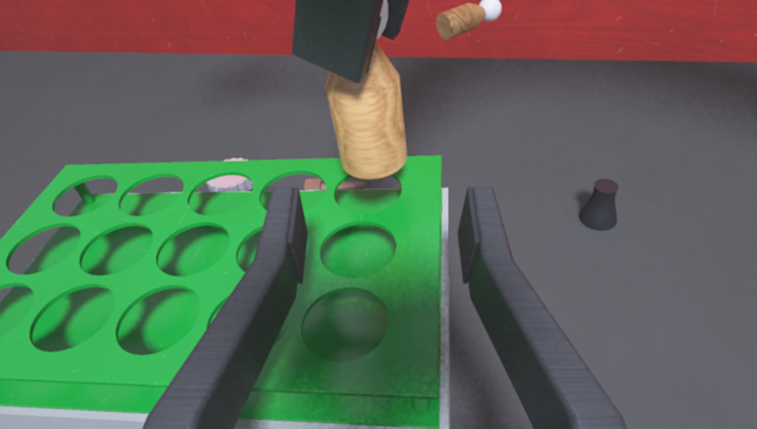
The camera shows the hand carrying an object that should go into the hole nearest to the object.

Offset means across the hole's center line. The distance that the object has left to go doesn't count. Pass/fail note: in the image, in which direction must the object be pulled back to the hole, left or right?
Left
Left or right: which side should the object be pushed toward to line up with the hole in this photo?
left
